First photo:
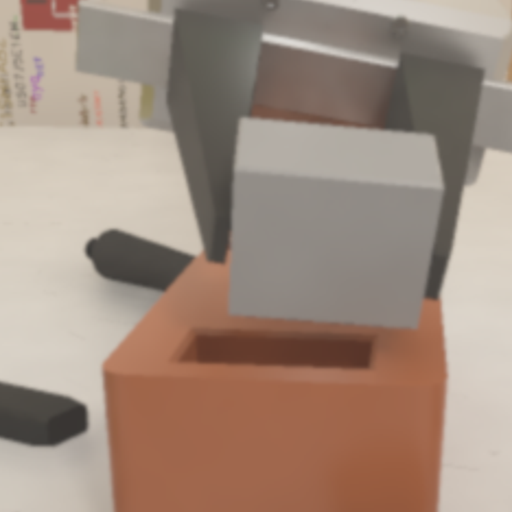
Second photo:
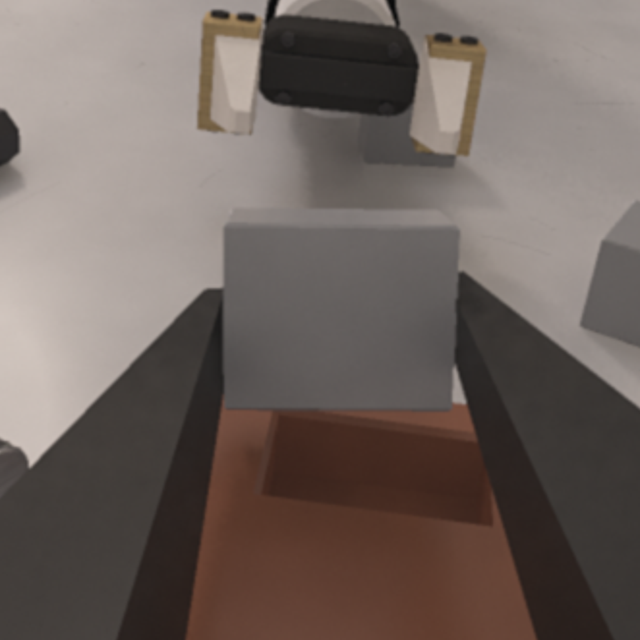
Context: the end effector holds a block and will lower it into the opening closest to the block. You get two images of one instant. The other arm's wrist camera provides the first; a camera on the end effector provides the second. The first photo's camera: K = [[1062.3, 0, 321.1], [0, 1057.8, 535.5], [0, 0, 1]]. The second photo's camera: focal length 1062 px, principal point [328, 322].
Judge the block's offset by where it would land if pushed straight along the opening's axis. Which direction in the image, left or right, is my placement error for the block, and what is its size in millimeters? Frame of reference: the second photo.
Left, 8.9 mm
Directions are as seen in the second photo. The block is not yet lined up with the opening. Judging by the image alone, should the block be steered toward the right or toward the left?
Toward the right
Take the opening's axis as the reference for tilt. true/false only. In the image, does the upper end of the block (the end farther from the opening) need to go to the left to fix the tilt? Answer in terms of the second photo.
false
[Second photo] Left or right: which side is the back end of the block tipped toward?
Left
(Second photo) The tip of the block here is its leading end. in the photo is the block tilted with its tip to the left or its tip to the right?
right
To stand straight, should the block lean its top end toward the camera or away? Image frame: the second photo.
toward
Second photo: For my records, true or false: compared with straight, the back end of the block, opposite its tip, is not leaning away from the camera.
False
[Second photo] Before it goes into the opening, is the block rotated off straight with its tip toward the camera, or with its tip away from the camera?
It's rotated with its tip toward the camera.
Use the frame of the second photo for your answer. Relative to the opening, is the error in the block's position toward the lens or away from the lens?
Away from the lens
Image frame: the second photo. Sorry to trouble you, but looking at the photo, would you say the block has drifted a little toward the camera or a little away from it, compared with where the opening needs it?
away
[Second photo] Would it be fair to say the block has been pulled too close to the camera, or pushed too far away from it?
pushed
